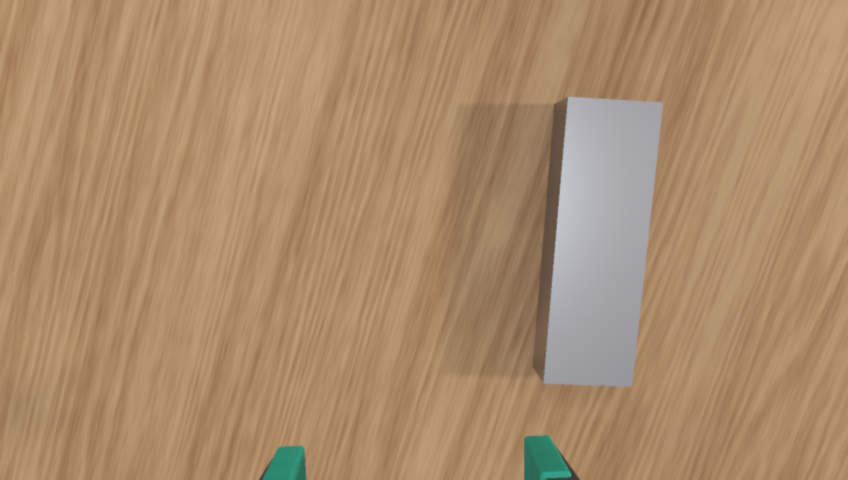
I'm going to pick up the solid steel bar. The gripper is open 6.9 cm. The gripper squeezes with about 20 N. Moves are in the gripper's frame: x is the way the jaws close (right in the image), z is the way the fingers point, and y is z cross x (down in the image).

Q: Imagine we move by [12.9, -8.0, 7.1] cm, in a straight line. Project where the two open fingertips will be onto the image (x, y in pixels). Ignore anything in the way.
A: [619, 202] and [771, 197]

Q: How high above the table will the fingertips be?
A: 1.3 cm

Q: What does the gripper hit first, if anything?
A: The solid steel bar

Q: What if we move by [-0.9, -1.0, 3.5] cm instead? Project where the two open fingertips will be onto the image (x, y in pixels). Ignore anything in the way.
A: [300, 399] and [479, 392]

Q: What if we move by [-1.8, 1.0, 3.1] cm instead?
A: [276, 457] and [458, 449]

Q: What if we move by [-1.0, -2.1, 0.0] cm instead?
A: [270, 417] and [492, 408]
